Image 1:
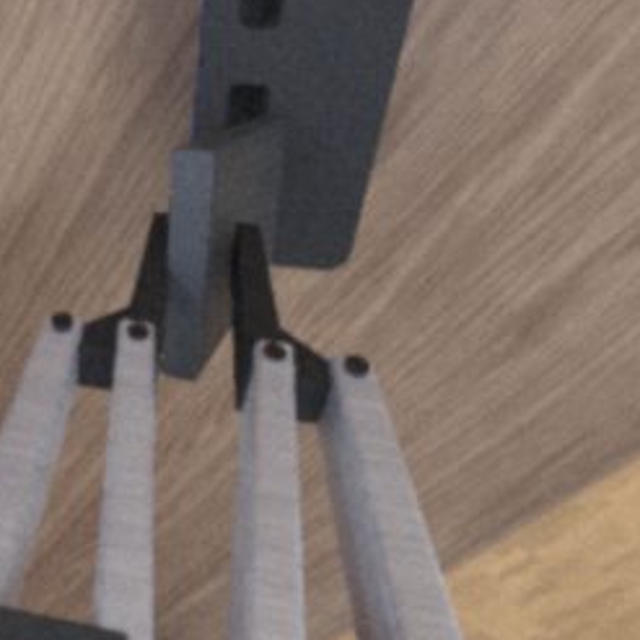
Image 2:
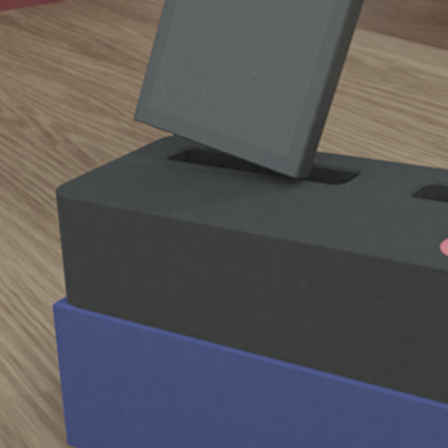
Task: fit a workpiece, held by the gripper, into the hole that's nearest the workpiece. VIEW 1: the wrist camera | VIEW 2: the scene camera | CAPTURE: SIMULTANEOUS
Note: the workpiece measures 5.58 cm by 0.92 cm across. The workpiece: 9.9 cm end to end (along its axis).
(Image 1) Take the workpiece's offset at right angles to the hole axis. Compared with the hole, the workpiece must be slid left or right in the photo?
Left
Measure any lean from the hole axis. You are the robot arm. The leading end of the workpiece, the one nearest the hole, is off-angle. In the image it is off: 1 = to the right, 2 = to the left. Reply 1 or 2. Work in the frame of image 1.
1
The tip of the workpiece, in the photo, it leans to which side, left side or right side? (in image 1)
right
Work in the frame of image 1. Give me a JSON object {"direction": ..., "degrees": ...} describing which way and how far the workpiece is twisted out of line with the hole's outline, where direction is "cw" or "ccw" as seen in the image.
{"direction": "ccw", "degrees": 3}
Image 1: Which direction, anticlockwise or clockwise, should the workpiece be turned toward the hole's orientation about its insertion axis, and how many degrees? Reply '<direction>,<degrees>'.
clockwise,3
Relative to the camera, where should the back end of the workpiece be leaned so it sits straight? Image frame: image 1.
Away from the camera
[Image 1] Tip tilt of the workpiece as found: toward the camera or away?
As found, the tip is tilted 16° away from the camera.
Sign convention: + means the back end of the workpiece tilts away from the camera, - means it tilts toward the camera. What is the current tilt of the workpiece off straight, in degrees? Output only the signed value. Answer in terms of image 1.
-16
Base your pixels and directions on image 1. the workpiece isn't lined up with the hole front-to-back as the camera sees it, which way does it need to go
forward, toward the camera
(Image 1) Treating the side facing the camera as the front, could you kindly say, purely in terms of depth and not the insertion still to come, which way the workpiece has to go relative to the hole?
Toward the front
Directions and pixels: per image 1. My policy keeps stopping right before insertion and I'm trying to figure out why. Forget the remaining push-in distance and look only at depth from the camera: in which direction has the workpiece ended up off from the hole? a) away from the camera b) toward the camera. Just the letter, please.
a
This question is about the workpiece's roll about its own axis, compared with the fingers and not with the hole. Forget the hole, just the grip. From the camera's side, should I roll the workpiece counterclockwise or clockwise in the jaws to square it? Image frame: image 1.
clockwise
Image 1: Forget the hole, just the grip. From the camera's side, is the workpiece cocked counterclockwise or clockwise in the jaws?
counterclockwise
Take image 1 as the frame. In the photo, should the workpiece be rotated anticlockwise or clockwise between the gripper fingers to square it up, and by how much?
It should be rotated 4° clockwise between the fingers.
